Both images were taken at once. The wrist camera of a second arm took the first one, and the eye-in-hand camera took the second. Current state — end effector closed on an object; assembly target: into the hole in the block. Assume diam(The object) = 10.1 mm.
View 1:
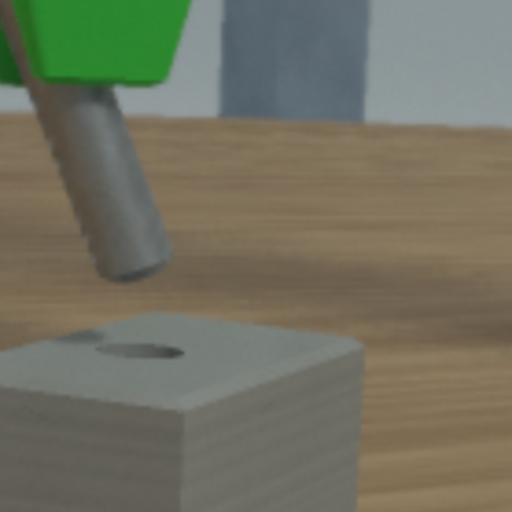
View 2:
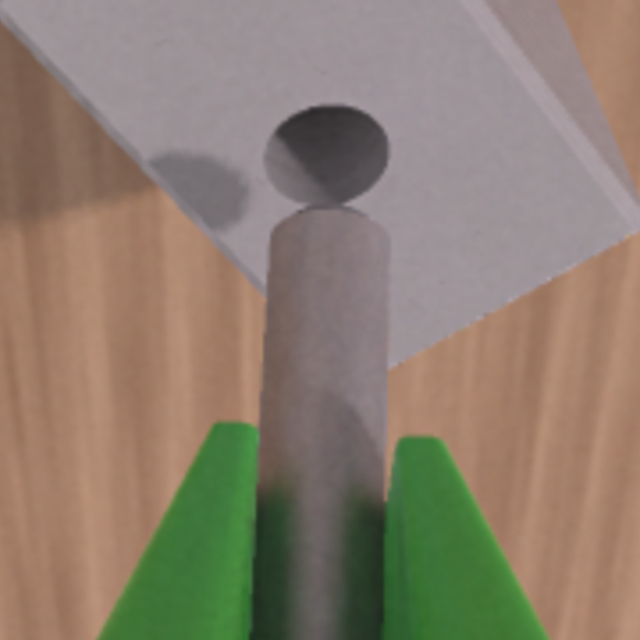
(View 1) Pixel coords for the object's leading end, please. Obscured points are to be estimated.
[140, 274]
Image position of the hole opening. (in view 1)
[140, 351]
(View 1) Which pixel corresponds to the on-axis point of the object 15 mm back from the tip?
[99, 167]
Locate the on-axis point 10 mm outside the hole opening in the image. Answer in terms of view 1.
[142, 276]
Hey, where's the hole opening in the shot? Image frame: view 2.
[326, 156]
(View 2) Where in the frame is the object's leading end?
[330, 225]
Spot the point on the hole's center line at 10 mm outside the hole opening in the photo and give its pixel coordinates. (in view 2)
[340, 225]
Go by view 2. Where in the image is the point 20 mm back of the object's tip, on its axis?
[321, 440]
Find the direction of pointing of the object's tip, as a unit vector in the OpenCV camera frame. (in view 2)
[0.10, -0.85, 0.52]
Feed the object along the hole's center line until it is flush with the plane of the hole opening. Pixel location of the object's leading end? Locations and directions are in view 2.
[316, 155]
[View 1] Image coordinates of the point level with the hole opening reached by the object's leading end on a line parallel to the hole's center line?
[138, 349]
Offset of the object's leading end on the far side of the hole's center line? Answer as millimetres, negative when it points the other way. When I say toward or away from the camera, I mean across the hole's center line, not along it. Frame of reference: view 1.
0.9
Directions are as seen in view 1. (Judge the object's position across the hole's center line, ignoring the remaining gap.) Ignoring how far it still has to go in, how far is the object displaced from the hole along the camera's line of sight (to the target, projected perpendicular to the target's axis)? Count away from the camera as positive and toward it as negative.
+0.9 mm
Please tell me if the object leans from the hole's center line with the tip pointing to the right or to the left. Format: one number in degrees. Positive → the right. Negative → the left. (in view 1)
21
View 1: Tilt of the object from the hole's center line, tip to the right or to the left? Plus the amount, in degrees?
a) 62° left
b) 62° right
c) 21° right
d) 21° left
c
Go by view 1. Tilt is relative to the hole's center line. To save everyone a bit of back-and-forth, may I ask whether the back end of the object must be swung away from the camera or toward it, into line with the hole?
Away
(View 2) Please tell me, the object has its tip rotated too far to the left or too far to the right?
Too far to the right.
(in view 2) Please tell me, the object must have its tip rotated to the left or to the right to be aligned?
To the left.
